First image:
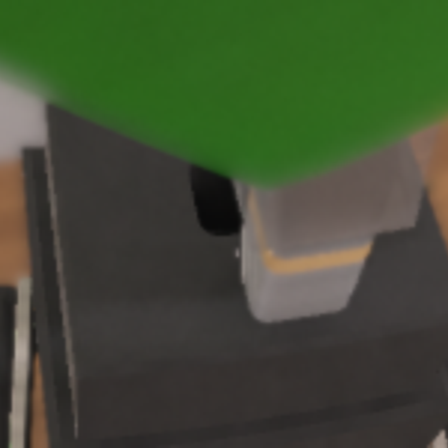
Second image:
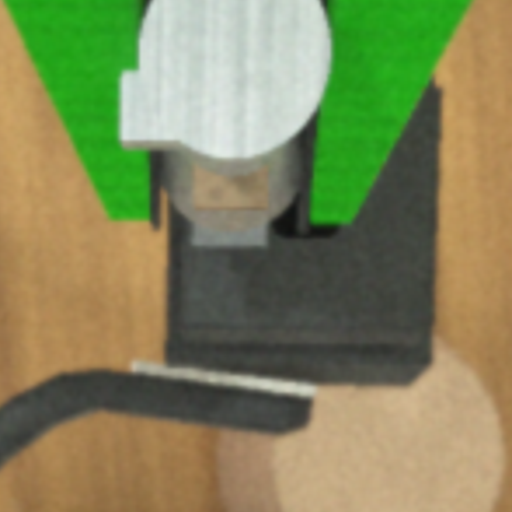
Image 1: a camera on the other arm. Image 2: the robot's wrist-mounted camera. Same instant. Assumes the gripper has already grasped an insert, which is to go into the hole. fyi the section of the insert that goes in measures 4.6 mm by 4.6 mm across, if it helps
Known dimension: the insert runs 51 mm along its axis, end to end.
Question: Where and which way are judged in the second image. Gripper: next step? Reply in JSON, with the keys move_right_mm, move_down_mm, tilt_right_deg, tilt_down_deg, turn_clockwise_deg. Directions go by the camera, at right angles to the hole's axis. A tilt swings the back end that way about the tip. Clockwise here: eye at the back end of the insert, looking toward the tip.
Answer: {"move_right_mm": 5.7, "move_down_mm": -1.0, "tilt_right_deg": 0, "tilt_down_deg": 0, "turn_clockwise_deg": 0}
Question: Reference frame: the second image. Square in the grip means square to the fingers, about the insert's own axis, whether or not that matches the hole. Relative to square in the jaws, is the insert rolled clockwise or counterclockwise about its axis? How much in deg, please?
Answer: 0°
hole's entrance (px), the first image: x=244, y=189
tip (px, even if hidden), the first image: x=290, y=281
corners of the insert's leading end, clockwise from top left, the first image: x=241, y=253, x=321, y=241, x=341, y=309, x=257, y=323
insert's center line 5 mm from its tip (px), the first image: x=306, y=231
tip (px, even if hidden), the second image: x=229, y=216
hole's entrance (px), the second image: x=306, y=203
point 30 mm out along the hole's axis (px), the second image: x=324, y=119
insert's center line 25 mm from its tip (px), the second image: x=231, y=152
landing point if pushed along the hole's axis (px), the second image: x=229, y=217
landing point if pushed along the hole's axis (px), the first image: x=290, y=283
